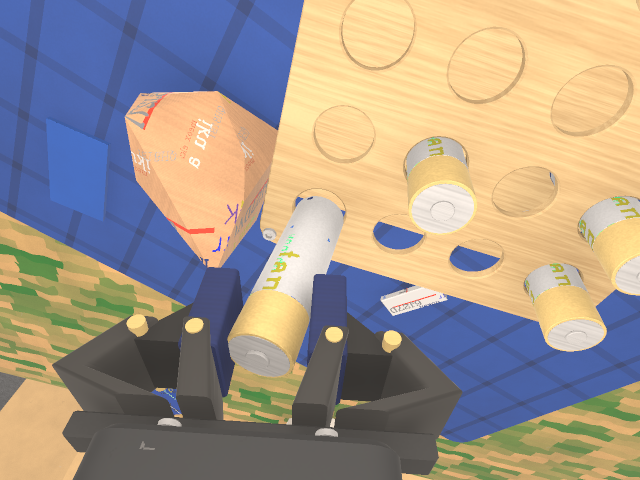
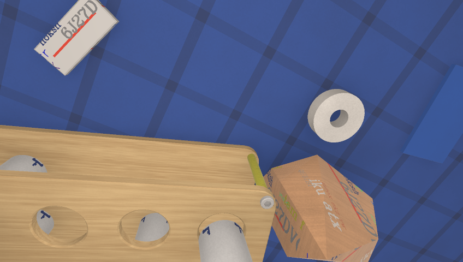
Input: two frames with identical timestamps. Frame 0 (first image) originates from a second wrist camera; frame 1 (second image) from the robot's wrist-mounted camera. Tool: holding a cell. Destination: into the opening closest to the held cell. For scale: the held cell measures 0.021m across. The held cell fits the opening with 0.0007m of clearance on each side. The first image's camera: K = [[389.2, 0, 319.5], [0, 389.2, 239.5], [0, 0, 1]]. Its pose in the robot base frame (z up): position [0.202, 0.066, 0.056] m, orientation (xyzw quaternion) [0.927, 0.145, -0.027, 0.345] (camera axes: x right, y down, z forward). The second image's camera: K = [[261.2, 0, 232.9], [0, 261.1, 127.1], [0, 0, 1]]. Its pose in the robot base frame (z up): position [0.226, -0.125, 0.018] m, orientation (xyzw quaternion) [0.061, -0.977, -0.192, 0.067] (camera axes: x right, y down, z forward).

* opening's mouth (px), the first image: (319, 212)
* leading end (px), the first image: (319, 216)
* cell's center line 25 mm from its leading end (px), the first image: (302, 255)
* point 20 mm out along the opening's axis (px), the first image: (311, 241)
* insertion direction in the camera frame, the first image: [0.15, -0.63, 0.76]
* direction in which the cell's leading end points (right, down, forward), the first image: [0.25, -0.62, 0.75]
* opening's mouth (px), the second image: (221, 232)
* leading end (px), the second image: (220, 237)
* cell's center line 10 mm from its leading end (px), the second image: (224, 254)
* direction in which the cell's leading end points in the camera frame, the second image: [-0.21, -0.37, 0.91]
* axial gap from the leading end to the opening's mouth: 0.0030 m
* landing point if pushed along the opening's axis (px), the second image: (220, 232)
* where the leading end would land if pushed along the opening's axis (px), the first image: (320, 212)

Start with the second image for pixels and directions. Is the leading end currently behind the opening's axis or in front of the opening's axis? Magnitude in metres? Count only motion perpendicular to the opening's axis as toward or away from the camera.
0.0002 m in front

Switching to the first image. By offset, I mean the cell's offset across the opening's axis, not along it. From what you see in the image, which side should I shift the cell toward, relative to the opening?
The left

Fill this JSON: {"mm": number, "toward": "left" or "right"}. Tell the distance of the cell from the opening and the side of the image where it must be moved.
{"mm": 0.7, "toward": "left"}
